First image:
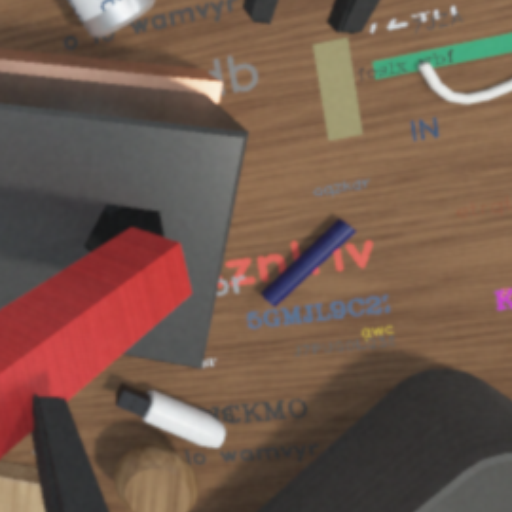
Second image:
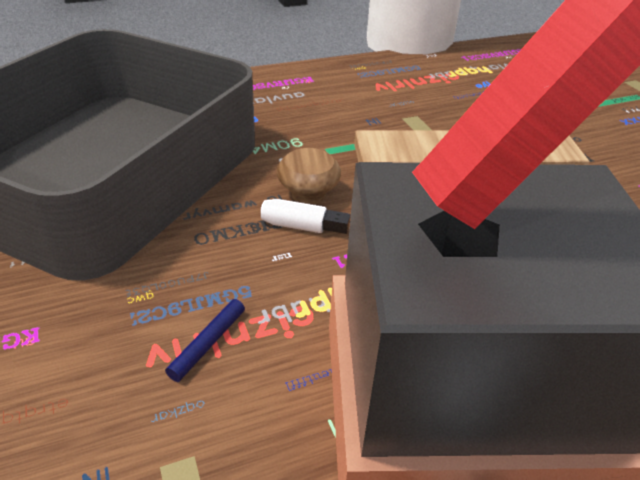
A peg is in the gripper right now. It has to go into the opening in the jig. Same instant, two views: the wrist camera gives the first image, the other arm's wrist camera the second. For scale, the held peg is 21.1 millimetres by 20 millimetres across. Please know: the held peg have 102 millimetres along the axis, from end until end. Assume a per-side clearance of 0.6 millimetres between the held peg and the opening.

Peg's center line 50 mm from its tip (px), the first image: (34, 353)
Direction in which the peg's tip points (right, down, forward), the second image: [-0.59, 0.69, 0.43]
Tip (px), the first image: (153, 266)
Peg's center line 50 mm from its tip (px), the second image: (600, 34)
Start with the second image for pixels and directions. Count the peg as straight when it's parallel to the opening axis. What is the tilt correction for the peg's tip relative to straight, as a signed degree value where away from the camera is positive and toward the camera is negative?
+19°
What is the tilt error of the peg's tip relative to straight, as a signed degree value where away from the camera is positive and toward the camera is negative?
-19°
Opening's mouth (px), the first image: (127, 240)
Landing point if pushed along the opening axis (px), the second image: (439, 227)
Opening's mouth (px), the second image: (461, 232)
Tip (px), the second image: (445, 197)
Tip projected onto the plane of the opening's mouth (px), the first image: (148, 250)
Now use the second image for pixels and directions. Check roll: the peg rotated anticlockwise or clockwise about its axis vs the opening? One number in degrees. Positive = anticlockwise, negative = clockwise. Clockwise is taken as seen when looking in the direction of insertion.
4
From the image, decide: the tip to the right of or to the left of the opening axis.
Left
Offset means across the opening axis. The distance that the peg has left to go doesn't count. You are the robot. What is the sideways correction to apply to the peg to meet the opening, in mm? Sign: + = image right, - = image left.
+6 mm
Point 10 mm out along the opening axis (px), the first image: (131, 256)
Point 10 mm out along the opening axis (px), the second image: (469, 202)
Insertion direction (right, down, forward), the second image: [-0.04, 0.76, 0.64]
